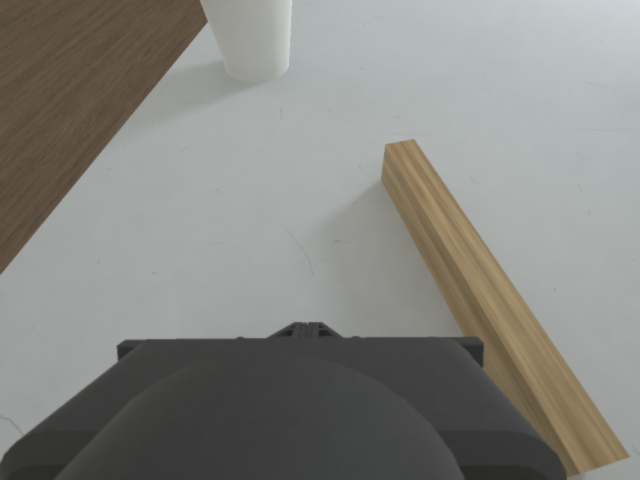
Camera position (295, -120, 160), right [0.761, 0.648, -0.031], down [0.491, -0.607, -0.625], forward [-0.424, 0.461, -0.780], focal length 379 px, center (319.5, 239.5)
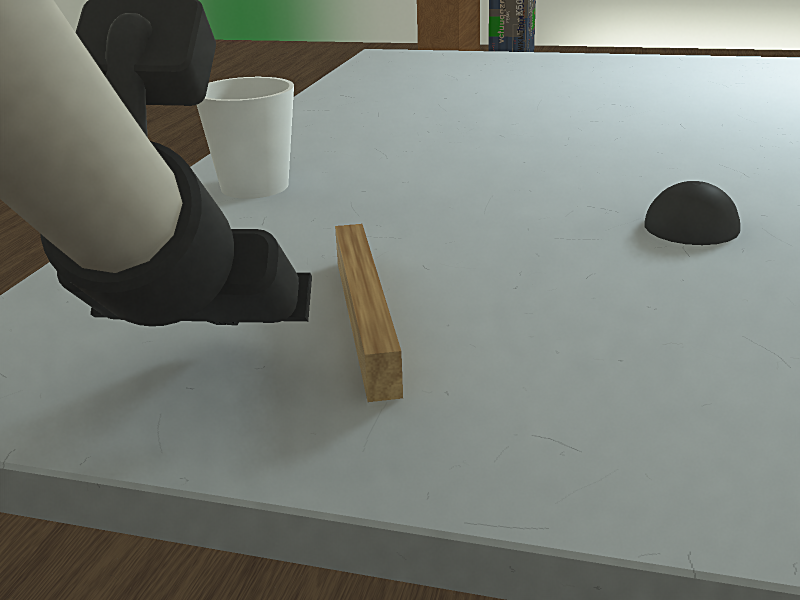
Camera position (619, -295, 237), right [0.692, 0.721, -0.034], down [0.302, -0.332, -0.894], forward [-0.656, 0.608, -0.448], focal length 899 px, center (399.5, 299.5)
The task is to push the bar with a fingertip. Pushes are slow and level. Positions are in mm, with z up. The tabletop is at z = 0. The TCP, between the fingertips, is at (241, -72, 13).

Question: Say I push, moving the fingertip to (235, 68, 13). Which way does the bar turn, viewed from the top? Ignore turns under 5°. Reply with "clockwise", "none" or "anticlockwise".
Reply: clockwise

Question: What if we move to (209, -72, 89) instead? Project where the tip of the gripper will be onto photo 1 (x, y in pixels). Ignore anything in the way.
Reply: (215, 151)

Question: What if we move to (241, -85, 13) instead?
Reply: (286, 349)

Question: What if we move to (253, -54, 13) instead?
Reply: (356, 313)
